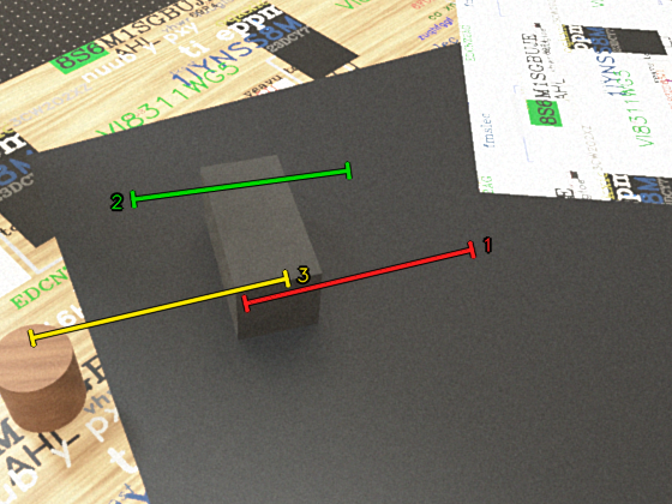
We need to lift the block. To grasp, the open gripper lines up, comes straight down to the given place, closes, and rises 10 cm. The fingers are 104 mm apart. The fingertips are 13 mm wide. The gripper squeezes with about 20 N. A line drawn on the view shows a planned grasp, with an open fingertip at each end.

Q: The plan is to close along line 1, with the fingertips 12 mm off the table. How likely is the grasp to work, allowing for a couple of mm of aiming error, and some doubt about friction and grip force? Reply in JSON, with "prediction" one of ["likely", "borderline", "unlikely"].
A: {"prediction": "unlikely"}
